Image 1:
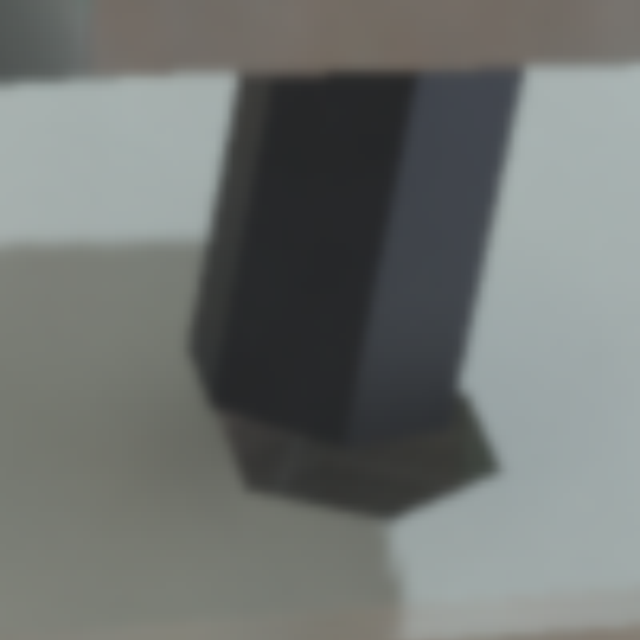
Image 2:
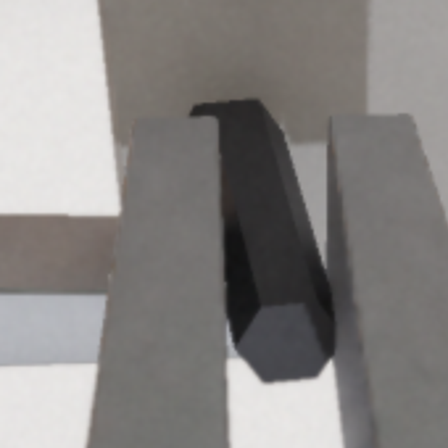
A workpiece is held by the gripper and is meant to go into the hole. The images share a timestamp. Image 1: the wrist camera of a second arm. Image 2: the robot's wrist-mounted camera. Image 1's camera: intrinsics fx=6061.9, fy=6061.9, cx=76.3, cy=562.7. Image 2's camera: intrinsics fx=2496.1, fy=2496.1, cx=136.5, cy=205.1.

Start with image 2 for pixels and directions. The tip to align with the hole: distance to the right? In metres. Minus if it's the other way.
-0.001
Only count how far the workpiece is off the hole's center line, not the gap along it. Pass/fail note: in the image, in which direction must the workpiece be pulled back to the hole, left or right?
Left
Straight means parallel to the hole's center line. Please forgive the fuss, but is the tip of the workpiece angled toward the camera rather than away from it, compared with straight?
Yes
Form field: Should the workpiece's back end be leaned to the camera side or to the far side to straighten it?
The back end should be leaned 9.0° to the camera side.
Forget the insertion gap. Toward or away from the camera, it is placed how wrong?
Too much toward the camera
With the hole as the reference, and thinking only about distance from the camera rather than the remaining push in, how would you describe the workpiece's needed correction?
Further from the camera
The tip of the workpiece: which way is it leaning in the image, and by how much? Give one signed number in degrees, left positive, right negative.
6.5°
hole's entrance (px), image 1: [358, 441]
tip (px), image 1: [317, 388]
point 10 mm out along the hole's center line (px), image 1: [379, 93]
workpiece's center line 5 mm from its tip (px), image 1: [353, 207]
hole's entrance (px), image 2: [224, 143]
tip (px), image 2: [234, 137]
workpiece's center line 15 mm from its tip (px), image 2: [266, 255]
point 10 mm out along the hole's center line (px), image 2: [227, 202]
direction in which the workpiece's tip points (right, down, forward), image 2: [-0.11, -0.55, 0.83]
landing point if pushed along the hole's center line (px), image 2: [234, 130]
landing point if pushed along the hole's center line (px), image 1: [315, 427]
